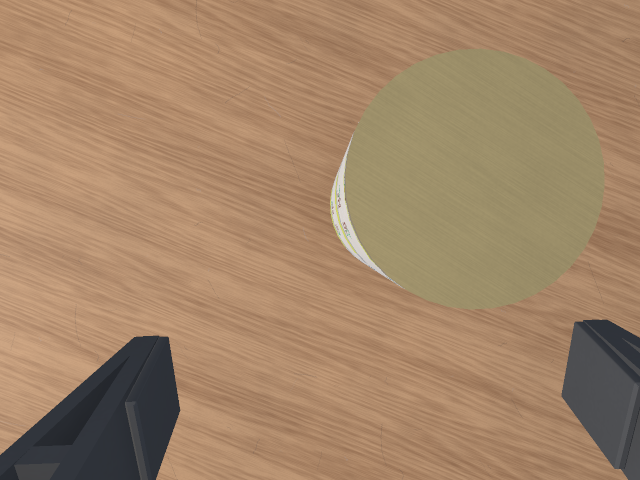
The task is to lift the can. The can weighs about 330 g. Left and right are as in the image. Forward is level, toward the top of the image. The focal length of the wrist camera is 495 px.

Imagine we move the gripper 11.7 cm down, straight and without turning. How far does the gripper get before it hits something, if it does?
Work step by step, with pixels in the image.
Path of the gripper's tip: [371, 366] to [339, 291]
Height above the table: 15.4 cm to 3.7 cm
After 3.4 cm, a finger hits the can at [502, 305].
Answer: About 3.4 cm

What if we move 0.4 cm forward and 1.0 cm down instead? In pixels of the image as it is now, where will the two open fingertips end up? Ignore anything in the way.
[188, 340] and [542, 327]

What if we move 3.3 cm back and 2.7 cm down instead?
[206, 475] and [509, 463]

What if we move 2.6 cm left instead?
[33, 374] and [427, 359]

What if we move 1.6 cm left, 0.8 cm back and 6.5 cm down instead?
[181, 341] and [412, 333]

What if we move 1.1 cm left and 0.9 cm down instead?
[133, 361] and [490, 347]
